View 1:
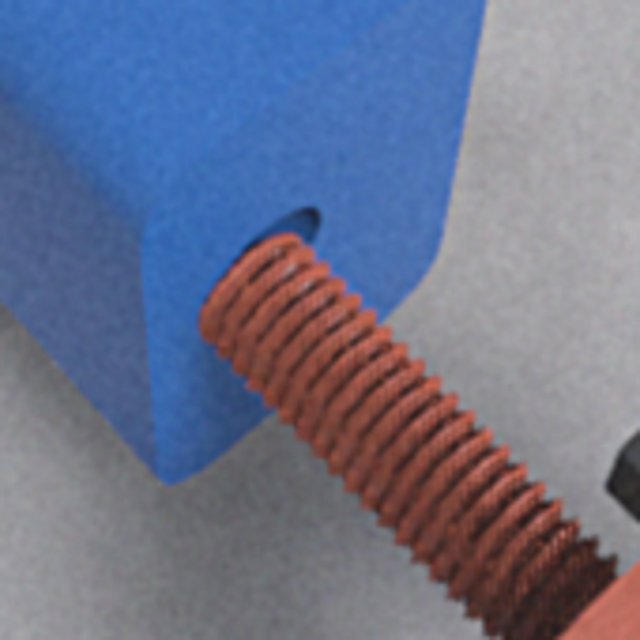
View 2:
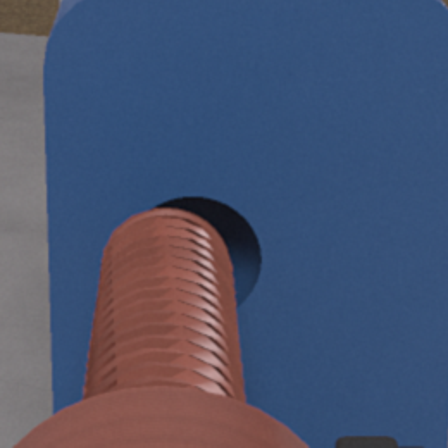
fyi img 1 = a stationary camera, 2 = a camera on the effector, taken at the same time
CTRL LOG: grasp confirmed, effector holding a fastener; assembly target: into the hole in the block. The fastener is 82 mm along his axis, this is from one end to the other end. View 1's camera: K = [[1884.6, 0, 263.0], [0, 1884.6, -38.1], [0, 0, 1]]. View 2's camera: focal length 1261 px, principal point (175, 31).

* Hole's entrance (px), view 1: (267, 262)
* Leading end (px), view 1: (246, 282)
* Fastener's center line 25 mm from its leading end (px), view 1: (368, 409)
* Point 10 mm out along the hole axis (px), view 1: (315, 310)
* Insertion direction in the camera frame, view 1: [-0.66, -0.61, 0.44]
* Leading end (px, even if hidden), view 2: (166, 266)
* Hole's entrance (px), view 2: (192, 260)
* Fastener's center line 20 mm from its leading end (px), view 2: (164, 332)
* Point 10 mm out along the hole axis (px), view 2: (193, 291)
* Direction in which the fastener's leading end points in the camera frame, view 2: [0.00, -0.27, 0.96]
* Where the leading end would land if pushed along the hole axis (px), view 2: (166, 265)
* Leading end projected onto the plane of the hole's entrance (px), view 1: (246, 281)
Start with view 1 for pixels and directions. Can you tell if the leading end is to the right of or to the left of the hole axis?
Left
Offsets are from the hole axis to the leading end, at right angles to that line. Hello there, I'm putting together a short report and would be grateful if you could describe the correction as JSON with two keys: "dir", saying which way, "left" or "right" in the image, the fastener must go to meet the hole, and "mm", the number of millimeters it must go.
{"dir": "right", "mm": 4.0}
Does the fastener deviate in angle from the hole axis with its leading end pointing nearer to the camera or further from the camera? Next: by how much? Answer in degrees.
0°
